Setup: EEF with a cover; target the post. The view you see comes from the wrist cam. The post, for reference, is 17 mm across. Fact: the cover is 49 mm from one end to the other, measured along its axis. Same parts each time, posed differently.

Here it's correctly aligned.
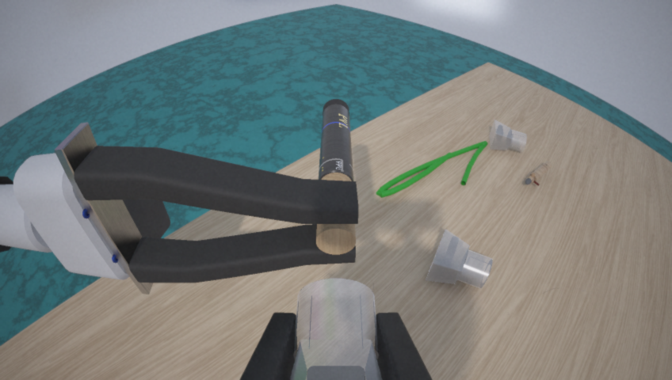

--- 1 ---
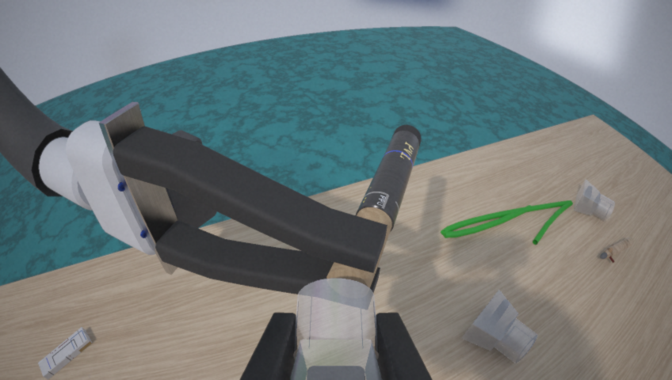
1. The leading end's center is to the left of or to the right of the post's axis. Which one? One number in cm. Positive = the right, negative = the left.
-0.2
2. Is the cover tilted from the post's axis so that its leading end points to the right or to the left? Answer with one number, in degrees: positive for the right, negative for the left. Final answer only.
-20

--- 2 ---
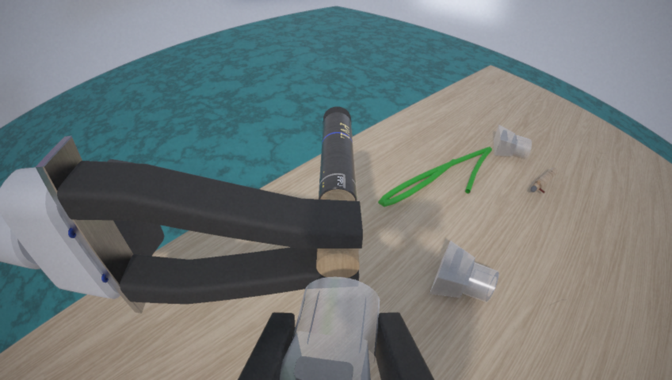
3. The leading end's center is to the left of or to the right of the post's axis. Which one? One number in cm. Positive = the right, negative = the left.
0.1
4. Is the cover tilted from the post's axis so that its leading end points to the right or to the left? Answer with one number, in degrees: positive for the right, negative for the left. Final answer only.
8
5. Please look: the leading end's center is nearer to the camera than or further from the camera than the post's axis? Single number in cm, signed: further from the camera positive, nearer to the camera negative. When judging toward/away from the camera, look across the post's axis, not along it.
0.2

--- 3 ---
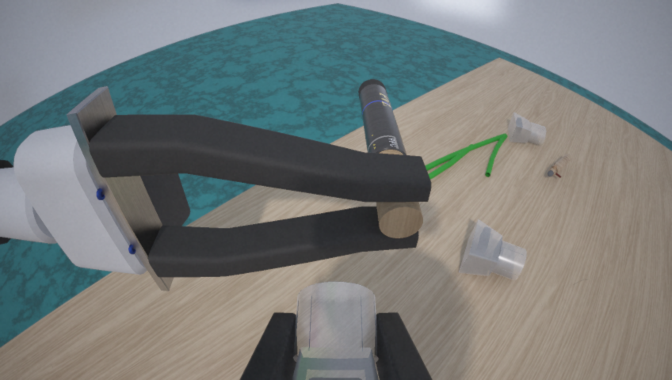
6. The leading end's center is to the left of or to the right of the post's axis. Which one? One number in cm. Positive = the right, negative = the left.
-2.7
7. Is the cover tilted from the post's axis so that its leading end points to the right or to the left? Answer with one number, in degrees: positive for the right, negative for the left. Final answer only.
1
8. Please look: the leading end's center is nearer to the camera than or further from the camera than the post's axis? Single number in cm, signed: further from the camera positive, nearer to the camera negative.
1.3
